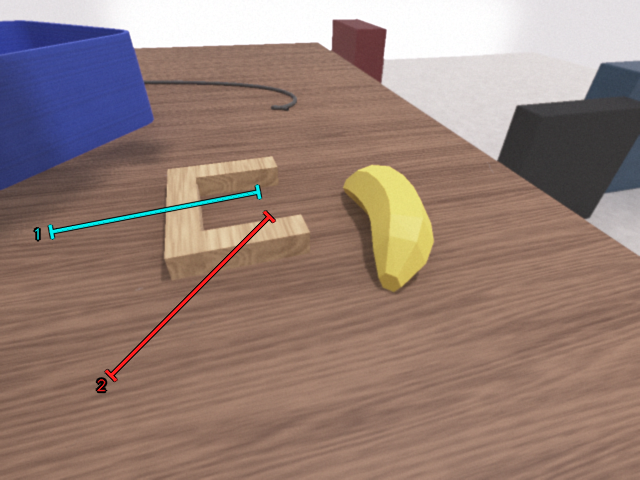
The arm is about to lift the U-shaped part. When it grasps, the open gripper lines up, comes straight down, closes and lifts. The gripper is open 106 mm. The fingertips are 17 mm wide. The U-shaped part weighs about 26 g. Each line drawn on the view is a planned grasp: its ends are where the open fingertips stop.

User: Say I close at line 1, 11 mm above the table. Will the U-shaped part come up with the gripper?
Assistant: Yes
